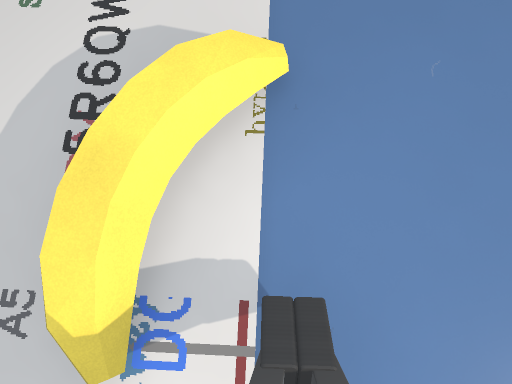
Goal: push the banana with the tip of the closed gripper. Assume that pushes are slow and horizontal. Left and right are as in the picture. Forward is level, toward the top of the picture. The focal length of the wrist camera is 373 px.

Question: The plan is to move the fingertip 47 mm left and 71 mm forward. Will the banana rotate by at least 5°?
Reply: Yes
